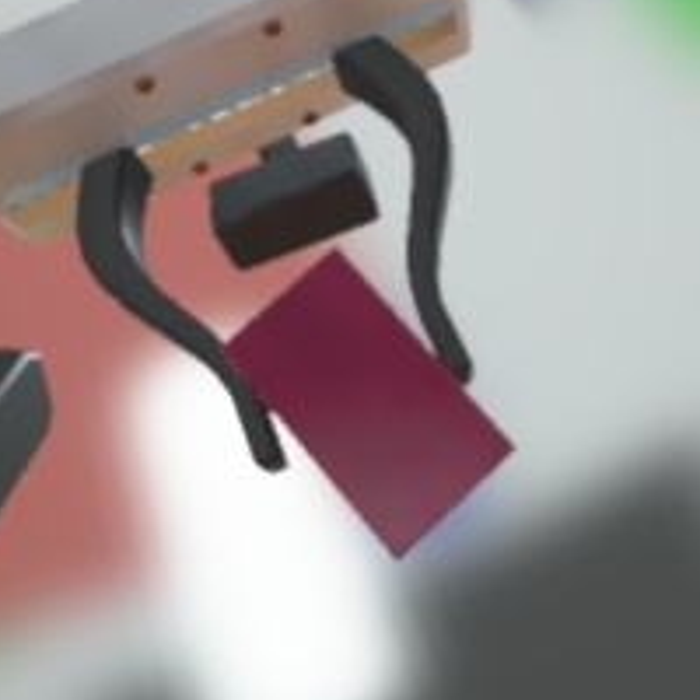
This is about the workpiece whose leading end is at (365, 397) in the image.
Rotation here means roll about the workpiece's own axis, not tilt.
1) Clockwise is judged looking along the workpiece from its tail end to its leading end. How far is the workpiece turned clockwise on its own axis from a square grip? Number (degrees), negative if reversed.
17.2
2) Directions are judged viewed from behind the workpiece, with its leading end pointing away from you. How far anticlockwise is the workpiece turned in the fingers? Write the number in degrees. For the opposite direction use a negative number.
-17.2
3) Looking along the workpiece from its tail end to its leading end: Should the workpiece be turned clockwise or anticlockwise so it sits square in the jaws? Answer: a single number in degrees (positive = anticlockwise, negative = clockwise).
17.2
